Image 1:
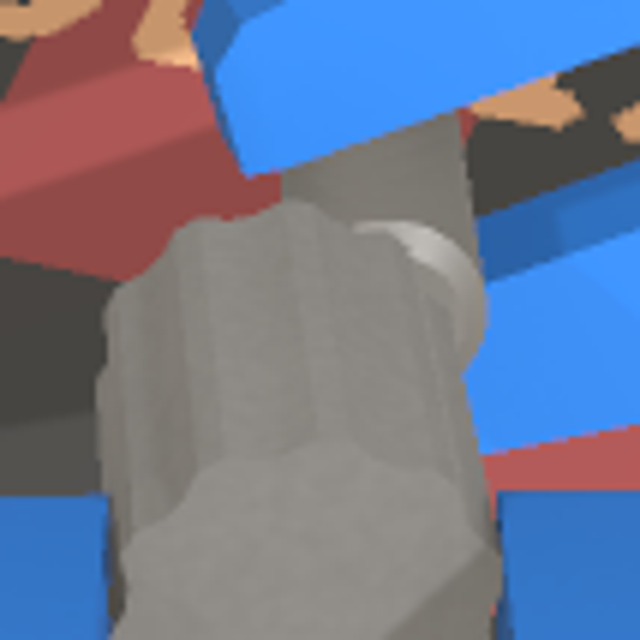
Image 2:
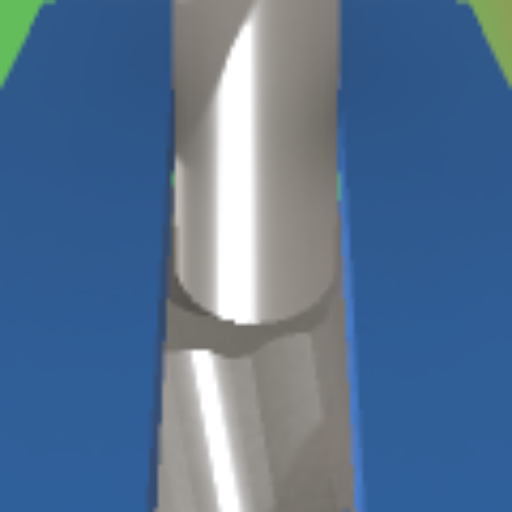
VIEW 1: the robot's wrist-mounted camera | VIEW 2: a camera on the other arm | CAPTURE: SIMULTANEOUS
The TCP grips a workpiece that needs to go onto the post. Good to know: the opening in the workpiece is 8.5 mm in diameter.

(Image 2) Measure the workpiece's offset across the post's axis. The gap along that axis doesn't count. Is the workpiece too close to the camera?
No.

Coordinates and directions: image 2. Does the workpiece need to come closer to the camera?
Yes.

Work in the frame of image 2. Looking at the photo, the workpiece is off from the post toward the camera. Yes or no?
No

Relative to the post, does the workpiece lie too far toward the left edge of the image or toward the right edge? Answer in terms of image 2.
It lies too far toward the left edge.

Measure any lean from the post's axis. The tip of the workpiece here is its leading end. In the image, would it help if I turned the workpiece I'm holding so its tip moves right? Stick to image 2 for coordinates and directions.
Yes

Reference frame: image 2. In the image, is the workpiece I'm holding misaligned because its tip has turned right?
No

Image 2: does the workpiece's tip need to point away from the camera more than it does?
no

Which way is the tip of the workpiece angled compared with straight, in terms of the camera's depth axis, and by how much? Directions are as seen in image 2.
Away from the camera, 2°

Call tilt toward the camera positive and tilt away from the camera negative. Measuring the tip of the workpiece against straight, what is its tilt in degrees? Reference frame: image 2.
-2°
